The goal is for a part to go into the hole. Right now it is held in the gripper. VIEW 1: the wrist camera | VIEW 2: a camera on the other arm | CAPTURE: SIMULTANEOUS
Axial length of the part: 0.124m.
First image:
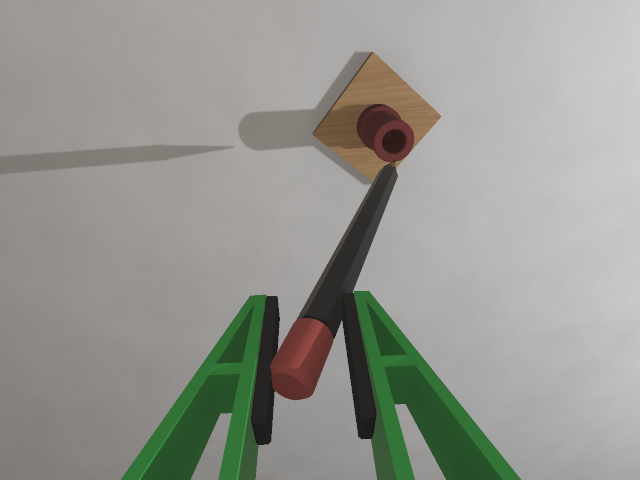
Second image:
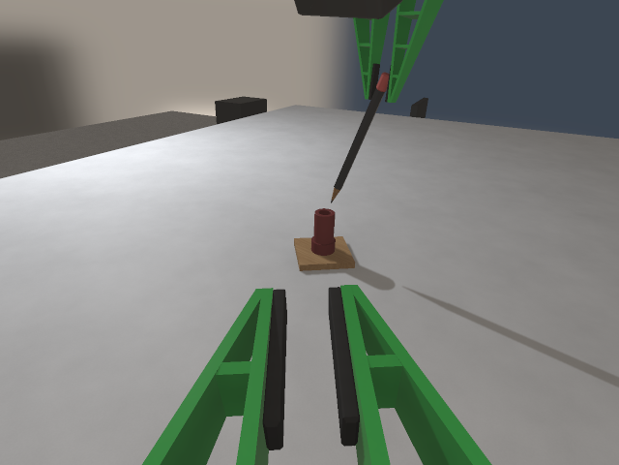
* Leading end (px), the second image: [330, 203]
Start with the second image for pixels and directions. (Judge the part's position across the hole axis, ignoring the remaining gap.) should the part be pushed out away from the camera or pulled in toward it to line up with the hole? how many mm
pulled in toward the camera, 4.5 mm
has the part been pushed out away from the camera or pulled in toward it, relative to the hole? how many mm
pushed out away from the camera, 4.5 mm
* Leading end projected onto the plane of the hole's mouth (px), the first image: [390, 156]
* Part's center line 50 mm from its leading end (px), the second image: [350, 158]
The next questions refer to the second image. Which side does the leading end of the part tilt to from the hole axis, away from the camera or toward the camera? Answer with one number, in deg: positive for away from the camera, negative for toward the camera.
13
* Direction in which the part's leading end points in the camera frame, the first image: [0.31, -0.48, 0.82]
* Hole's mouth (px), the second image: [325, 212]
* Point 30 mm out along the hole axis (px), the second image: [326, 182]
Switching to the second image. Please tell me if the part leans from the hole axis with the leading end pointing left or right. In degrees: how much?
Left, 17 degrees
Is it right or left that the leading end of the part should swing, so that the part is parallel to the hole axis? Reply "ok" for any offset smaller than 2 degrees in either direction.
Right
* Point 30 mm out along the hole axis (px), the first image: [412, 159]
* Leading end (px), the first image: [394, 160]
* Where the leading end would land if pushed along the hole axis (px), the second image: [330, 210]
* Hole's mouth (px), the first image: [393, 141]
